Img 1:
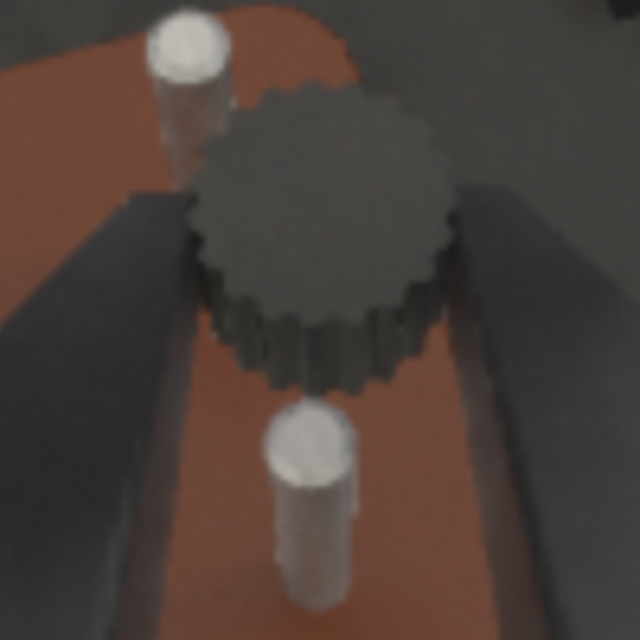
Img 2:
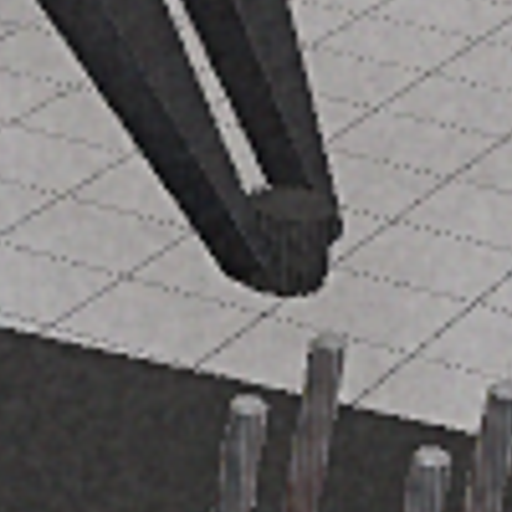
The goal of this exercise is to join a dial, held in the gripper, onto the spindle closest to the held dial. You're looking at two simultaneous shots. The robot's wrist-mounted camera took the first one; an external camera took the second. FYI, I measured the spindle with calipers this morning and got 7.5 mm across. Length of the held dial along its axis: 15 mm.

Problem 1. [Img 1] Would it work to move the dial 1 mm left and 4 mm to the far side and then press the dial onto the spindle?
No. That move goes the wrong way. Shift the dial 1 mm left and 4 mm to the near side. Then slide it straight on.
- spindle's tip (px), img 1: x=310, y=440
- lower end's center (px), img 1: x=323, y=283
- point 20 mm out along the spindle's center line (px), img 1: x=307, y=364
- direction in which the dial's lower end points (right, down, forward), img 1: [0.01, 0.40, 0.92]
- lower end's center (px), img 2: x=279, y=279
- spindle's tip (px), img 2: x=249, y=401
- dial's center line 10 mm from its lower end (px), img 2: x=288, y=228
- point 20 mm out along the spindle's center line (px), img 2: x=264, y=304
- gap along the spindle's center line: 27 mm
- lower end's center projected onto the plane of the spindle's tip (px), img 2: x=259, y=409
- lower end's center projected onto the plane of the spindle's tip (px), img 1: x=325, y=396
